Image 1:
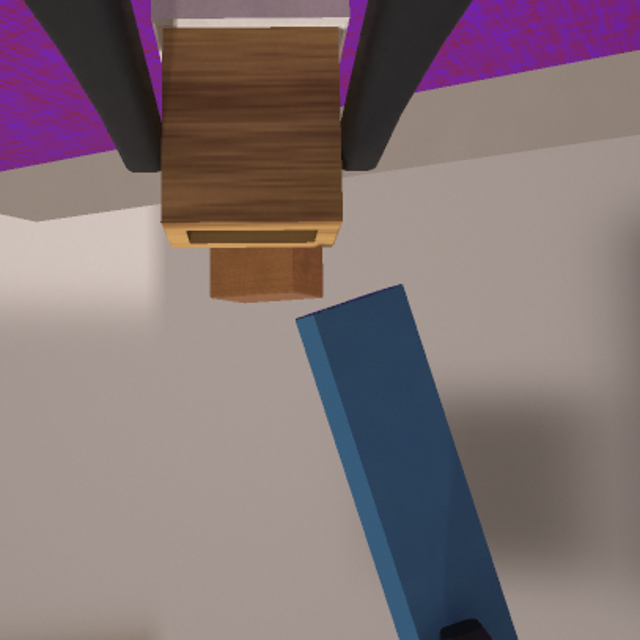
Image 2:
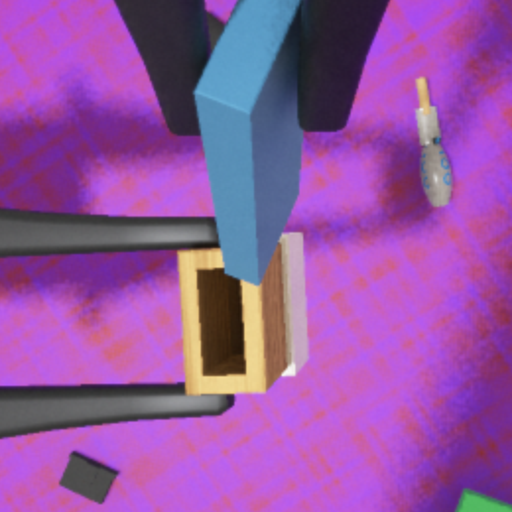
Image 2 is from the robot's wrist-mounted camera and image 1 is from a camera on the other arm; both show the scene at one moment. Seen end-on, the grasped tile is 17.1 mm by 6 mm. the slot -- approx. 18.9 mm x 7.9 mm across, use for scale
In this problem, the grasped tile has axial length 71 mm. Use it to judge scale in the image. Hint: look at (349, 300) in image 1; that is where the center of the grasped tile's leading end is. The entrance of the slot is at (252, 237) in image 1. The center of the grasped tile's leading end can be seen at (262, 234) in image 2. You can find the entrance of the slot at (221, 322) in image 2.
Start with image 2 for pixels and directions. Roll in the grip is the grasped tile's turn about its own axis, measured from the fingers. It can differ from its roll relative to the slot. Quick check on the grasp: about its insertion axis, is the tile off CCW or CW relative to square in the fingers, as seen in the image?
CW
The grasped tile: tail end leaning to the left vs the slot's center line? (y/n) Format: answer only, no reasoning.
no
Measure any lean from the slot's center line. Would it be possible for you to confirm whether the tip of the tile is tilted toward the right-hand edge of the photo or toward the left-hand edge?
It is tilted toward the left-hand edge.
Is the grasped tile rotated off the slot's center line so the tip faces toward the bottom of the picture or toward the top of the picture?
down
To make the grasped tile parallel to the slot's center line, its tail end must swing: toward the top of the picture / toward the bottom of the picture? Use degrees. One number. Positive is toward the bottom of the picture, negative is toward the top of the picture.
18
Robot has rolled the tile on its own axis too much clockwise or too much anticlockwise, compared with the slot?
clockwise
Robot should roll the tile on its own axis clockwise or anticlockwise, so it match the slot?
anticlockwise
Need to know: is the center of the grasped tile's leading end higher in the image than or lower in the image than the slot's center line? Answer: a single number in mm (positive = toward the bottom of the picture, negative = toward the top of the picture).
-15.5
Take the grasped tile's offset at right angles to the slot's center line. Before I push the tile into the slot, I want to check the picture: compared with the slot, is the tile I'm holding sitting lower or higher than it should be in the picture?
higher
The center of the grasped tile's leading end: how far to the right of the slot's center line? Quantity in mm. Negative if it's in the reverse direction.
8.5
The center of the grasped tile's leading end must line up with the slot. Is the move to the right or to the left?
left
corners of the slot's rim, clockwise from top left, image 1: (185, 230), (318, 229), (314, 242), (190, 243)
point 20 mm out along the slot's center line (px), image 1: (253, 372)
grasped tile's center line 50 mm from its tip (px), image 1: (447, 603)
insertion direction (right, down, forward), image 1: [-0.01, -0.99, 0.15]
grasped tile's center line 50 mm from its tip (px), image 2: (258, 112)
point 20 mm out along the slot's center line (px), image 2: (197, 335)
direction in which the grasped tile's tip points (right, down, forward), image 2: [0.00, 0.22, 0.98]
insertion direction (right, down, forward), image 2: [0.14, -0.10, 0.99]
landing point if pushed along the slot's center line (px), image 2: (269, 233)
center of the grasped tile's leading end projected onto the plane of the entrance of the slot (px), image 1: (347, 250)
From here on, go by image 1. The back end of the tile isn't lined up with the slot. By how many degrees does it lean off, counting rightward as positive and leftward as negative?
+17°
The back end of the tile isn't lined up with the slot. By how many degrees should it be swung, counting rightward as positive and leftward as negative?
-17°
